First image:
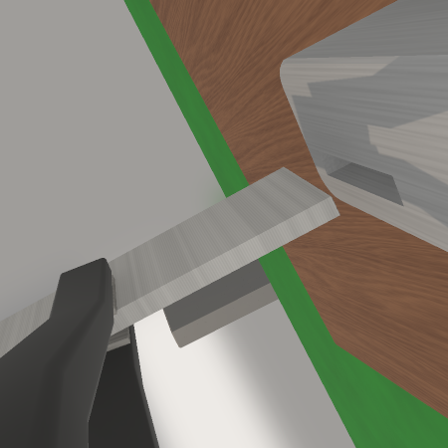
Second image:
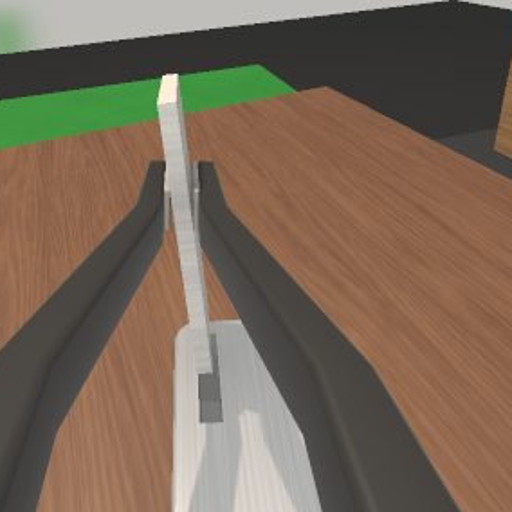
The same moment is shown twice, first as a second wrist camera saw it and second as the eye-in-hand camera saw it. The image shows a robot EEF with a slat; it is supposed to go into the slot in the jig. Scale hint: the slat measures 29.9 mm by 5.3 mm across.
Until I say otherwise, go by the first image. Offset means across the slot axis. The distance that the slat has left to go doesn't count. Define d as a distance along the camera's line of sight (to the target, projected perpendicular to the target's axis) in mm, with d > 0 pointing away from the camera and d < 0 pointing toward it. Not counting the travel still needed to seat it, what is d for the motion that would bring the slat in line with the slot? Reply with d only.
-8
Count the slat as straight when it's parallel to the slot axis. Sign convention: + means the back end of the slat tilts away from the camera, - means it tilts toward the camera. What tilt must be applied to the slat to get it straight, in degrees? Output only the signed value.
-5
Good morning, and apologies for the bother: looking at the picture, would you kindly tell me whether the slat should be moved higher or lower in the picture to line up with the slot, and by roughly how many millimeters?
Lower, by 2 mm
